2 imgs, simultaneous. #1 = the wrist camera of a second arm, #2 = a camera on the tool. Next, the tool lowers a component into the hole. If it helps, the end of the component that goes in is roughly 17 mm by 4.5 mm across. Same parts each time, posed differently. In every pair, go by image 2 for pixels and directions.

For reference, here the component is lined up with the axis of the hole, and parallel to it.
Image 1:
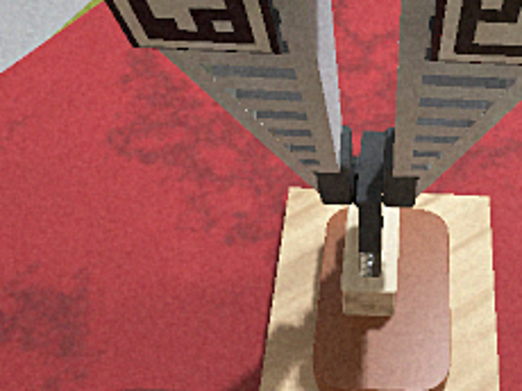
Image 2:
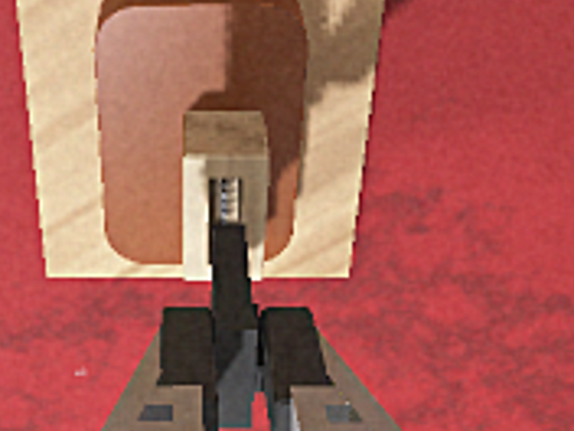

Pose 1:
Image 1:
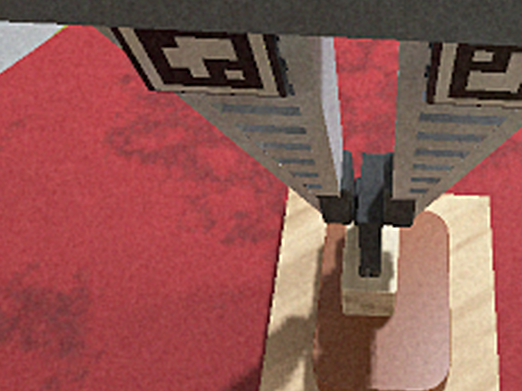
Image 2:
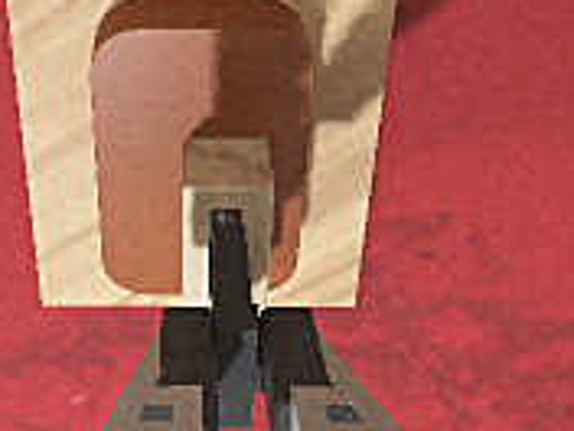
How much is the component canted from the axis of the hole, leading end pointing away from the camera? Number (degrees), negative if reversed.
-0.1
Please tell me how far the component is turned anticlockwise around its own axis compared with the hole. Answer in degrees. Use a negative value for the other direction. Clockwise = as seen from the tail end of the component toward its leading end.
0.0
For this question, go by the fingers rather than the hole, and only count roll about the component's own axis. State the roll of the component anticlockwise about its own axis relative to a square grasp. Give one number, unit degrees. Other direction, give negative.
0.0

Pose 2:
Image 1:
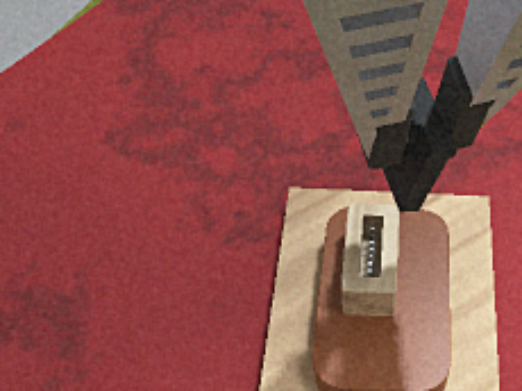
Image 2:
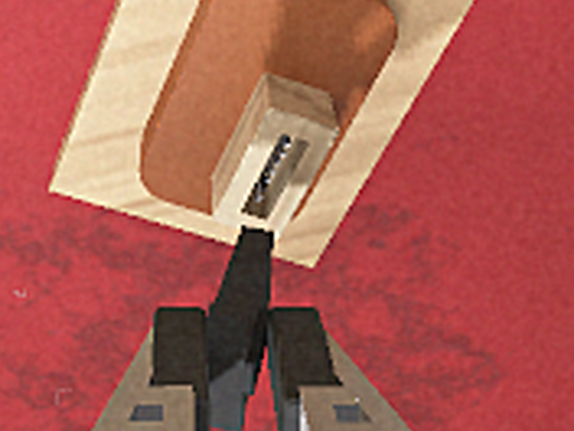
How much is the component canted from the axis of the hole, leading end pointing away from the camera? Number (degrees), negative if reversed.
6.4
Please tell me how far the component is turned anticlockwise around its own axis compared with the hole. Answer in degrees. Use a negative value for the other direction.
20.8
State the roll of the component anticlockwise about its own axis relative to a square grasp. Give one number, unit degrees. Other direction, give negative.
-0.6

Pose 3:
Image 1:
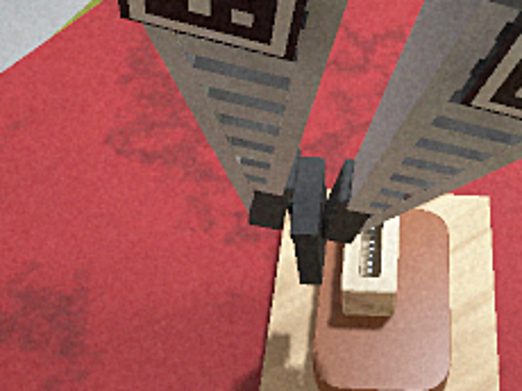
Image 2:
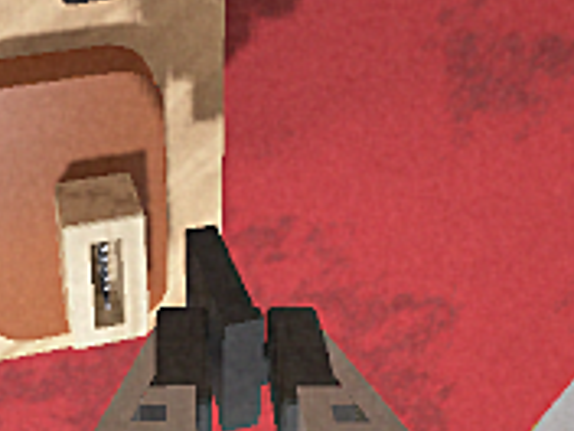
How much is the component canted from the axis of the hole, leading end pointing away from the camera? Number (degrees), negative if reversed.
0.0
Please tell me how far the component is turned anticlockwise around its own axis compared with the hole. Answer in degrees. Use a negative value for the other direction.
0.0
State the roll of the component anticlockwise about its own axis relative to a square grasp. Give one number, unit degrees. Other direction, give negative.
0.4

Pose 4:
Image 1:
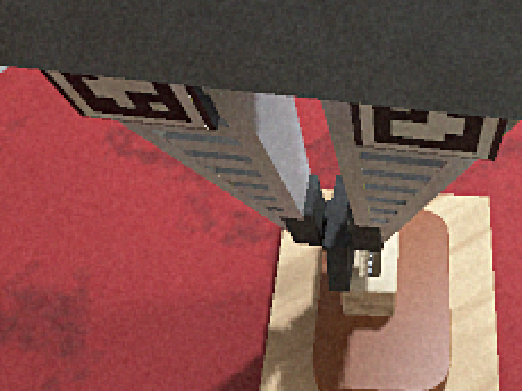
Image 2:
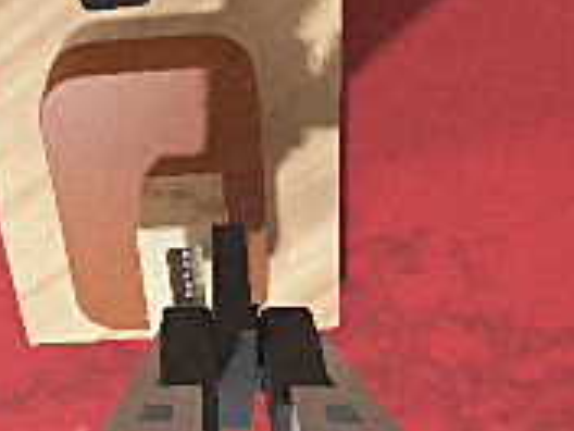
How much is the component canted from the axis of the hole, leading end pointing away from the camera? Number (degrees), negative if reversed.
0.3
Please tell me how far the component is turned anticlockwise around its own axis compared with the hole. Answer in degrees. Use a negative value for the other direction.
-4.2
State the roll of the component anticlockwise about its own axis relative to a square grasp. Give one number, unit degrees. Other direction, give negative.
0.6
